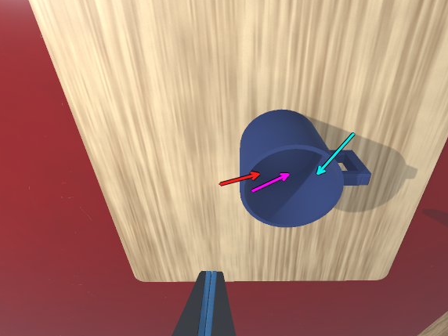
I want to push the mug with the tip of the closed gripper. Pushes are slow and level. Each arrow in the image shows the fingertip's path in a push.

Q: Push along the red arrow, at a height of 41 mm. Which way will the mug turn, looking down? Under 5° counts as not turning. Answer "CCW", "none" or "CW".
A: none
